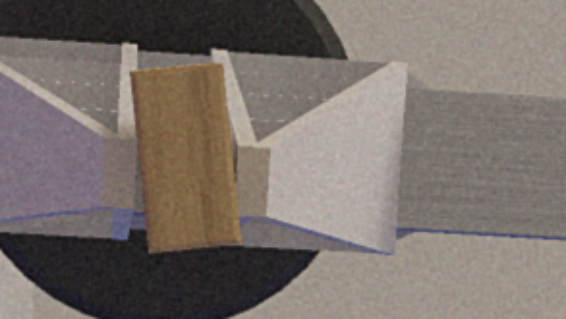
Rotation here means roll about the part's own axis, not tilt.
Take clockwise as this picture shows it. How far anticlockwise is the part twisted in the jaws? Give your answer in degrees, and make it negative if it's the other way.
9

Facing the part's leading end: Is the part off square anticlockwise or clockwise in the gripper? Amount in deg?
9° anticlockwise

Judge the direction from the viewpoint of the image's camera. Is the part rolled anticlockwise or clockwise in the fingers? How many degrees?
9° anticlockwise

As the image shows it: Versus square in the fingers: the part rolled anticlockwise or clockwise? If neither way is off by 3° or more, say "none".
Anticlockwise
